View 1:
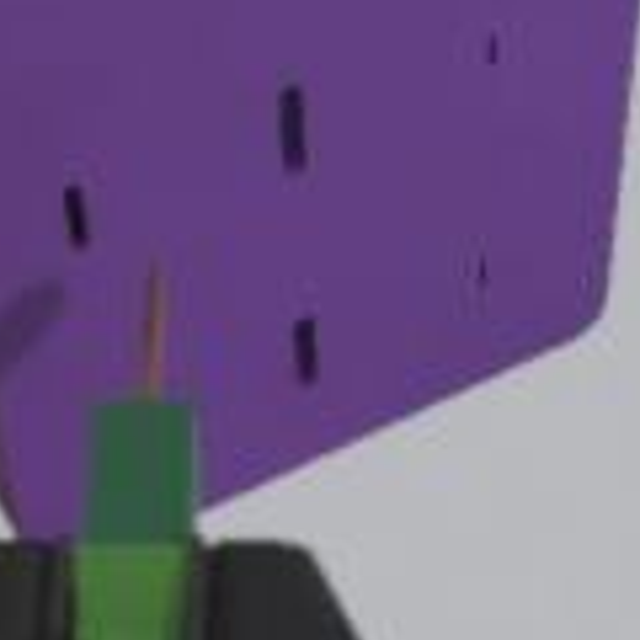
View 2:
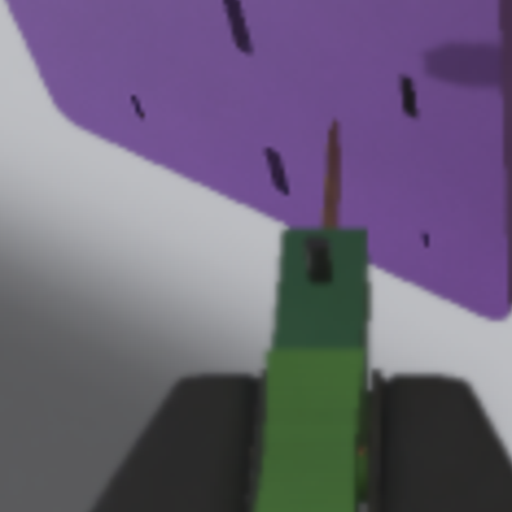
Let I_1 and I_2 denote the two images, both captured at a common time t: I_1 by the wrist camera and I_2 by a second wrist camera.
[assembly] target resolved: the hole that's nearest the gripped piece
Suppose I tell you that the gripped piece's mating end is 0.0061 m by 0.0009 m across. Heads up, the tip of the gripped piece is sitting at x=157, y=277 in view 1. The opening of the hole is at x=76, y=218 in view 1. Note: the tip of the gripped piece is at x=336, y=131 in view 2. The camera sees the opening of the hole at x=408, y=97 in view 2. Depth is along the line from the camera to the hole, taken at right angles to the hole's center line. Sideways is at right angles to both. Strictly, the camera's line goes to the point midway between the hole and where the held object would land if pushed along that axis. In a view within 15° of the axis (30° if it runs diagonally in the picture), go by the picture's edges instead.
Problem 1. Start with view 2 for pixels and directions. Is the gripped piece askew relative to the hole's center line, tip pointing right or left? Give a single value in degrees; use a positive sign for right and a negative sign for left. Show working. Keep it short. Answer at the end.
Tip at x=336, y=131
30 mm back along its center line: x=318, y=414
If it were straight, that would be at x=148, y=392
The difference has a component of 149.2 px right
At about 12.22 px/mm, that's 149.2 / 12.22 = 12.2 mm
Its tail end leans asin(12.2 / 30) = 24° that way, so its tip points left
=> -24
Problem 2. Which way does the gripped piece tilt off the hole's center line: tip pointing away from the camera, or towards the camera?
away
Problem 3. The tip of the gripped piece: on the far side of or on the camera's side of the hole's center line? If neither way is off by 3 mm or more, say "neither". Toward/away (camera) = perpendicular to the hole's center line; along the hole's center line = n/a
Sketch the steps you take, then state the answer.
View 2: tip at x=336, y=131, hole at x=408, y=97
View 1: tip at x=157, y=277, hole at x=76, y=218
Let g be the gap along the axis, d the offset away from view 2's camera, and s the offset to the right in view 2
s ≈ -3.6 mm
In view 2 it looks 6.4 mm out along the axis: 0.88 g + 0.48 d + 0.01 s = 6.4
In view 1 it looks 7.3 mm out along the axis: 0.71 g - 0.52 d - 0.48 s = 7.3
Solving: g = 7.5 mm, d = -0.4 mm
=> neither
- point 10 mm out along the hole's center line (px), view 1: x=131, y=295
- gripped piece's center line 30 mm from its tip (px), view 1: x=137, y=621
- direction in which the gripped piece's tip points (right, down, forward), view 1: [0.00, -0.80, 0.61]
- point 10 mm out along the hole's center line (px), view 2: x=353, y=174
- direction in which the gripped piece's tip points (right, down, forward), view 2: [0.00, -0.80, 0.61]
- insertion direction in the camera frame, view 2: [0.49, -0.76, 0.44]
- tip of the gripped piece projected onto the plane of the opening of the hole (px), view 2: x=378, y=73
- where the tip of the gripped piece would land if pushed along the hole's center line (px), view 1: x=115, y=220
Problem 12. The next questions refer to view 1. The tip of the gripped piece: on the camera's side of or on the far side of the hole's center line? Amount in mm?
far side, 2.8 mm
